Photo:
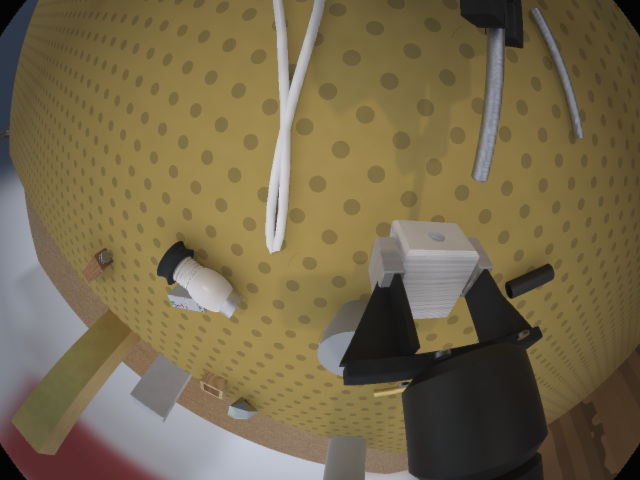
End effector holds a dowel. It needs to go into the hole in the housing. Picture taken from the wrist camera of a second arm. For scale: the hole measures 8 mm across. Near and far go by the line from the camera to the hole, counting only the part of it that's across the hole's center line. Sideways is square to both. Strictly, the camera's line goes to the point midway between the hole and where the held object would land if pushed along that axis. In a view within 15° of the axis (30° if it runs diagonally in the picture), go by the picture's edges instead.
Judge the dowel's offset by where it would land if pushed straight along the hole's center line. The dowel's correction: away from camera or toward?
Away from the camera.
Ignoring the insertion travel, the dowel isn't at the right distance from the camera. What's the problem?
It's too close to the camera.
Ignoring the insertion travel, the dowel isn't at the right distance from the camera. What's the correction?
Move it farther from the camera.
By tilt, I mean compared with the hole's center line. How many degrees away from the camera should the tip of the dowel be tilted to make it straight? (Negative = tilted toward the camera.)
2°
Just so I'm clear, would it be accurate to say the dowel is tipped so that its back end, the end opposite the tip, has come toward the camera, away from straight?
No
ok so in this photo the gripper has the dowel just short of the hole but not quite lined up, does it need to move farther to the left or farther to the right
farther to the left
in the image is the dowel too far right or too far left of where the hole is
too far right
